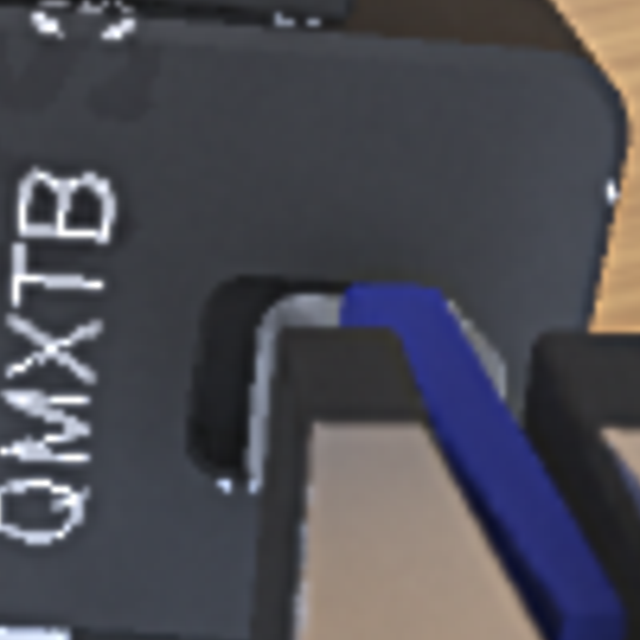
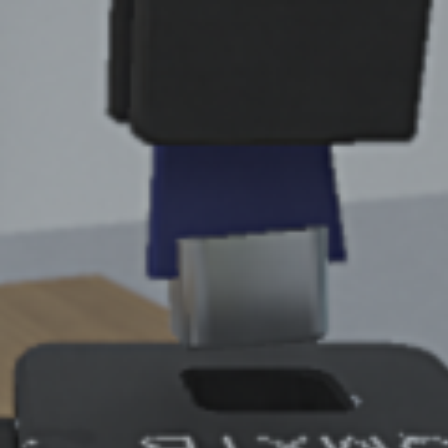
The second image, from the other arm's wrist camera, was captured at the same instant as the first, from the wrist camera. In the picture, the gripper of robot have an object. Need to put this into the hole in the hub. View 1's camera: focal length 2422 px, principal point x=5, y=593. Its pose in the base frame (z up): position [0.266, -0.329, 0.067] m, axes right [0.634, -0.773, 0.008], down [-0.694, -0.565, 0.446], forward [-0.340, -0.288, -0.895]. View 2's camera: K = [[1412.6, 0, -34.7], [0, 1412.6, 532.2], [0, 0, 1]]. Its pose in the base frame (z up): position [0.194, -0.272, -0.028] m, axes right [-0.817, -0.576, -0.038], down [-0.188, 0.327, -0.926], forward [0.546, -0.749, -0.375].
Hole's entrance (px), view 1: x=304, y=385
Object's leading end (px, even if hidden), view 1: x=351, y=393
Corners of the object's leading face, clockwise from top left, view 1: x=266, y=296, x=459, y=301, x=434, y=485, x=246, y=483
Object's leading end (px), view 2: x=247, y=336
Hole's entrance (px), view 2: x=264, y=388
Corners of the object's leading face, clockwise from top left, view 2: x=171, y=333, x=298, y=320, x=330, y=340, x=191, y=353
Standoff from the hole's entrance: 3.8 mm
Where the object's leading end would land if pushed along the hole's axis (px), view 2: x=243, y=381
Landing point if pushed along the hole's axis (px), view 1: x=343, y=365

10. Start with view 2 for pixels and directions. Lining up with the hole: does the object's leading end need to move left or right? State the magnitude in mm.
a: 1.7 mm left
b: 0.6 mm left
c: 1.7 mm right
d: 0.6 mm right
c

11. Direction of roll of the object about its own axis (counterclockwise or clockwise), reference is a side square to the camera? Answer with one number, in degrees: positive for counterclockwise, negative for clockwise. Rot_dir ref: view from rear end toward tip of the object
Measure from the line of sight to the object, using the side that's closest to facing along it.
11

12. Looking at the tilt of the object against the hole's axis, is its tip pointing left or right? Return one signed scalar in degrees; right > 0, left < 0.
7

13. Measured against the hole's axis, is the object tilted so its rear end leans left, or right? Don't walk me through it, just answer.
Left

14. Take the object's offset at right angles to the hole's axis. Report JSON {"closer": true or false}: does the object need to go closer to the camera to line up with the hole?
{"closer": true}

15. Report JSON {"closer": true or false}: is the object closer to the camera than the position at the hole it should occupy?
{"closer": false}
